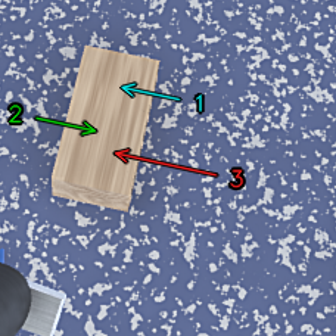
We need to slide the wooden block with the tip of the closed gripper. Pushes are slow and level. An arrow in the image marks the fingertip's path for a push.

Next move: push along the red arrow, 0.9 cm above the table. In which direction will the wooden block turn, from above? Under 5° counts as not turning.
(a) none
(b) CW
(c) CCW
b

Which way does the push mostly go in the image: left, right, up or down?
left
